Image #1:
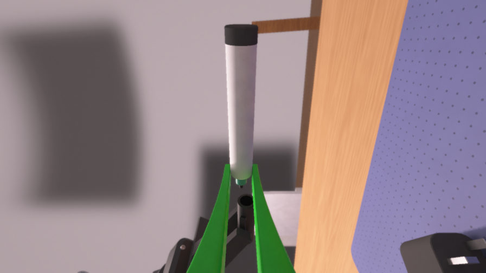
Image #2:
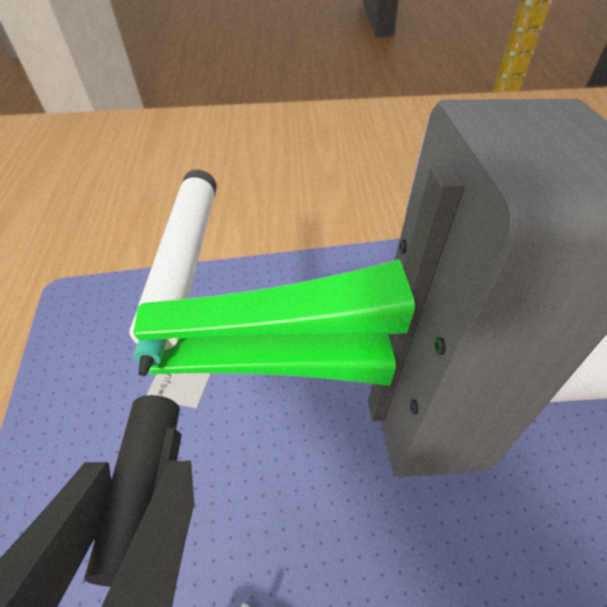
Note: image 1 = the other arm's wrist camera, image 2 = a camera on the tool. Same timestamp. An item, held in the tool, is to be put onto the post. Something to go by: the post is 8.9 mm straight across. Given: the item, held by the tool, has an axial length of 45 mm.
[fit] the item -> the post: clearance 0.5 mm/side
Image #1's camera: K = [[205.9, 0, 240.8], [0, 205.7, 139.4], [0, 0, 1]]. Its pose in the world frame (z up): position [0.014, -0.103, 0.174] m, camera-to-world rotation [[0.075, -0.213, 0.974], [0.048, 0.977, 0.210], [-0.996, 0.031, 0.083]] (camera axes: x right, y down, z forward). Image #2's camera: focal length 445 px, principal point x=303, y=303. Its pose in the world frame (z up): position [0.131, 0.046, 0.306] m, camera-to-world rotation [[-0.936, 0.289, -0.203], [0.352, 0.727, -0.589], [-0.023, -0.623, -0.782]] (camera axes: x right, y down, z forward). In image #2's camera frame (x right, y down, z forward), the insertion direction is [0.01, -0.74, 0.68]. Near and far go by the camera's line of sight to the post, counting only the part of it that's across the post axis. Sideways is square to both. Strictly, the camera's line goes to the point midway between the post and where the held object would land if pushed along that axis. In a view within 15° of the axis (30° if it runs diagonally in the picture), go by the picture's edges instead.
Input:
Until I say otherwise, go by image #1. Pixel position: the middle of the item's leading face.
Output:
x=246, y=200
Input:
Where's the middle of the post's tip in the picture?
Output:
x=241, y=187
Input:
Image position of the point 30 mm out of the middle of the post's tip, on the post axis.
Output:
x=241, y=212
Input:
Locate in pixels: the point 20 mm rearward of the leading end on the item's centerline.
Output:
x=246, y=218
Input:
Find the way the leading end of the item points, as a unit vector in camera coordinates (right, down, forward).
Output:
[0.00, -0.85, -0.53]
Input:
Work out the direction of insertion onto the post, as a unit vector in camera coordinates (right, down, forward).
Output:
[0.00, -0.83, -0.55]
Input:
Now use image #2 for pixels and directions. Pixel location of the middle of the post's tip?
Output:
x=142, y=374
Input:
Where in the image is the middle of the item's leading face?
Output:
x=156, y=406
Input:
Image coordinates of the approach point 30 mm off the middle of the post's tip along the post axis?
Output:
x=113, y=471
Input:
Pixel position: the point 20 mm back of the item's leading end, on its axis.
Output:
x=141, y=472
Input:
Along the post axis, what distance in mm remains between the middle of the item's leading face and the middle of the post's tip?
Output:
8.6 mm
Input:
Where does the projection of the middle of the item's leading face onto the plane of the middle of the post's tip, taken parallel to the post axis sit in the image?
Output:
x=163, y=381
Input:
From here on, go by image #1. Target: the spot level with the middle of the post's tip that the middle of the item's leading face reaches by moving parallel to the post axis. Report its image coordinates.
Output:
x=246, y=192
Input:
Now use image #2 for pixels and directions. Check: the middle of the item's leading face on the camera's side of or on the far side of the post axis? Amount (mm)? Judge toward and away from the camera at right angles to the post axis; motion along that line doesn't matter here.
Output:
1.8 mm to the far side
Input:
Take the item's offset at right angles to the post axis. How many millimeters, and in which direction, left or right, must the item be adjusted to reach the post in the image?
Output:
6.5 mm, left
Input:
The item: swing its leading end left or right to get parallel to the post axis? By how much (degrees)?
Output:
1 degree right
